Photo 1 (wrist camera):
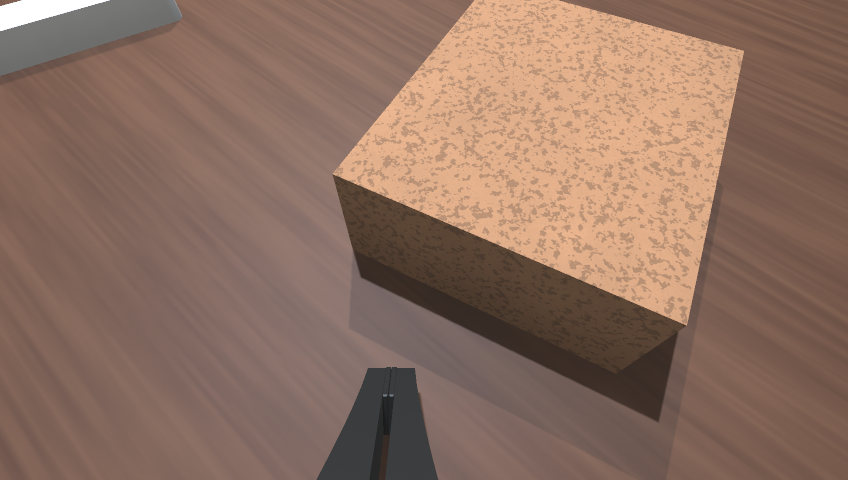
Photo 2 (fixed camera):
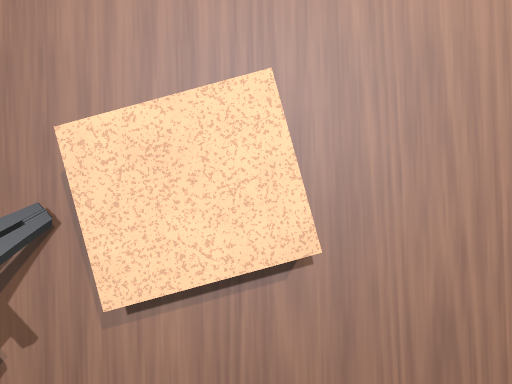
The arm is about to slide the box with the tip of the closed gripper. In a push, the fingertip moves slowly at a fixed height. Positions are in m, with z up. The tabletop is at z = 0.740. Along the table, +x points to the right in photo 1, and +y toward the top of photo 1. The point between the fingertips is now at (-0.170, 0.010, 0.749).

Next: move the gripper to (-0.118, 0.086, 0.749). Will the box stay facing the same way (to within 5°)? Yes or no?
Yes
